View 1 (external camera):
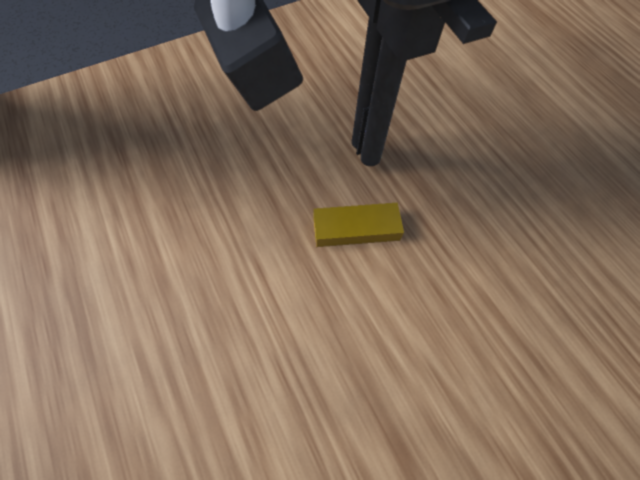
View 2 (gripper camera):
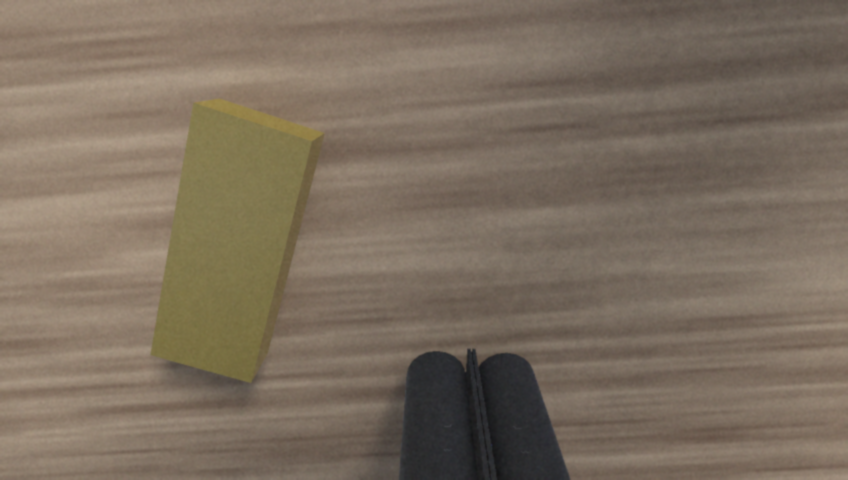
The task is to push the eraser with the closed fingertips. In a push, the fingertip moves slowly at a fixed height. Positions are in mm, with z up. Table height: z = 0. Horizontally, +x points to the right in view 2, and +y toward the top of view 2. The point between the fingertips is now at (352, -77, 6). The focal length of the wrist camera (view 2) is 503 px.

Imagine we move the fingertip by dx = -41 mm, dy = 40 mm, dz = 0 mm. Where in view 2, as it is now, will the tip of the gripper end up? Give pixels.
(255, 187)

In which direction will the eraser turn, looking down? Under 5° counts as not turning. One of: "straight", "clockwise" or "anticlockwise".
anticlockwise
